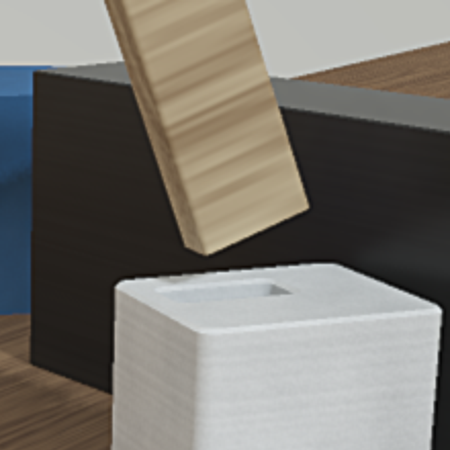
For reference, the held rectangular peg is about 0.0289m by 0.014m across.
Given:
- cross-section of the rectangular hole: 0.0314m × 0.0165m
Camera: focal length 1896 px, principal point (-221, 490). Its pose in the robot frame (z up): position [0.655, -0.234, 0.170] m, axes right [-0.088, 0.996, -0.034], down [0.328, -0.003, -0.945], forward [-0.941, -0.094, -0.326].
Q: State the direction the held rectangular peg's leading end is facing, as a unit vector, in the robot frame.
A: [-0.08, 0.34, -0.94]

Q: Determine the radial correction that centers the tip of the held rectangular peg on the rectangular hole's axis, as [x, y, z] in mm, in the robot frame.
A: [5.1, -4.9, 0.0]

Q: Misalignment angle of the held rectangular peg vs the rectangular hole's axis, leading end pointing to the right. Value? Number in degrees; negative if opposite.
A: 19

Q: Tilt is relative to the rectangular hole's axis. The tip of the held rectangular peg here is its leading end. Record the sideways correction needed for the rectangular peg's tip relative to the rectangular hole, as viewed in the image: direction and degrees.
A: Left, 19°

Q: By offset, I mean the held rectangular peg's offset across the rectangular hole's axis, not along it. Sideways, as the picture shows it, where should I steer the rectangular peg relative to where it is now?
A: Further left

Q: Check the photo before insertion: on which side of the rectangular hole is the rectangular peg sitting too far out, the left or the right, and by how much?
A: The right, 4.1 mm

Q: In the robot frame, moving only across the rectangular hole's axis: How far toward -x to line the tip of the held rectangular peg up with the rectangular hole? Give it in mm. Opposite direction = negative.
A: -5.1

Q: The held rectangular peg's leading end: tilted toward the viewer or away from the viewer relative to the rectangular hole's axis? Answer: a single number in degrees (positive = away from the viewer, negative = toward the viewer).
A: 8

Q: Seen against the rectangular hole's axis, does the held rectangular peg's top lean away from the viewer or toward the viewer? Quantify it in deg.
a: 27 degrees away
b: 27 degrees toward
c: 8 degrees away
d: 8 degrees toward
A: d

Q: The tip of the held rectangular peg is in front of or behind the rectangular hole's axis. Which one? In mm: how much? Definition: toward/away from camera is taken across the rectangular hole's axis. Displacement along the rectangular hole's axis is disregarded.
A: Can't tell exactly from this view: somewhere between 0.0 mm and 10.0 mm behind. I'd look again from closer, or from another side.

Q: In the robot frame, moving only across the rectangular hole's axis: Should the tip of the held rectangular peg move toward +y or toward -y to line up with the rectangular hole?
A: -y
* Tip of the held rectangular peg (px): (246, 226)
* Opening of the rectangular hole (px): (226, 290)
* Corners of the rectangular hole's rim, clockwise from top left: (154, 288), (269, 278), (300, 292), (181, 302)
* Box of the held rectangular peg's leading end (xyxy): [183, 198, 311, 255]

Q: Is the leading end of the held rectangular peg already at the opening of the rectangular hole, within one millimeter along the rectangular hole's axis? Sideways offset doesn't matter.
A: No
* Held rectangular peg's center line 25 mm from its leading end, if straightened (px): (251, 125)
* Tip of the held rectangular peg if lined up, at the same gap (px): (229, 230)
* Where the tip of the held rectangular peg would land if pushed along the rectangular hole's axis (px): (243, 285)
